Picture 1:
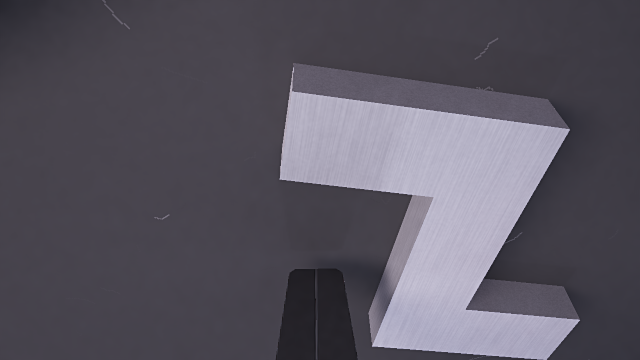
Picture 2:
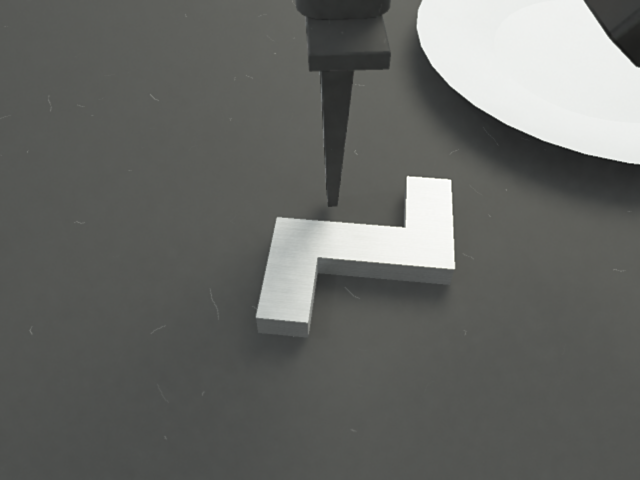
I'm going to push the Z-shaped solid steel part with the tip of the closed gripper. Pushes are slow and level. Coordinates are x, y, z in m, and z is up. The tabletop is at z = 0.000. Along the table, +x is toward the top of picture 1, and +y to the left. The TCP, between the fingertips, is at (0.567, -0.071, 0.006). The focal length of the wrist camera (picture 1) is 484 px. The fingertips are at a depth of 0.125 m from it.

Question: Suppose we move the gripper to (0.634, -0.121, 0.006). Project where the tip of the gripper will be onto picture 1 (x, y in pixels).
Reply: (604, 20)

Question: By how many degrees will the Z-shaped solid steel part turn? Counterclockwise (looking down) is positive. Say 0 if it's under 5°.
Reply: -34

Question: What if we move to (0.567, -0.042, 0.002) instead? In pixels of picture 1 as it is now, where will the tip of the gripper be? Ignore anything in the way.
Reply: (203, 265)

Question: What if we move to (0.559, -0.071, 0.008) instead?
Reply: (316, 299)

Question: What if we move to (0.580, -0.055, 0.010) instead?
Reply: (247, 251)
